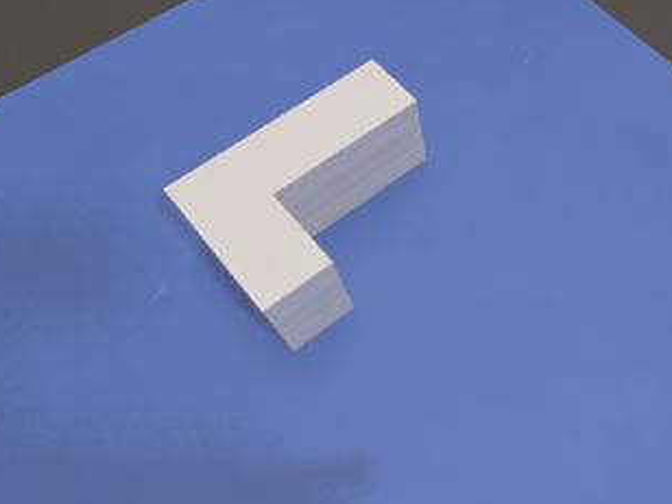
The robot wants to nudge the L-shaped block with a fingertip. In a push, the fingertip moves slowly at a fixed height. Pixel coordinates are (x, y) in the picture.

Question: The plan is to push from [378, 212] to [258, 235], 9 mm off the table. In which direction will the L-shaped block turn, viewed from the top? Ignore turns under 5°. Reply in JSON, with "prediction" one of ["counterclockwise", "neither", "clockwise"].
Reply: {"prediction": "clockwise"}
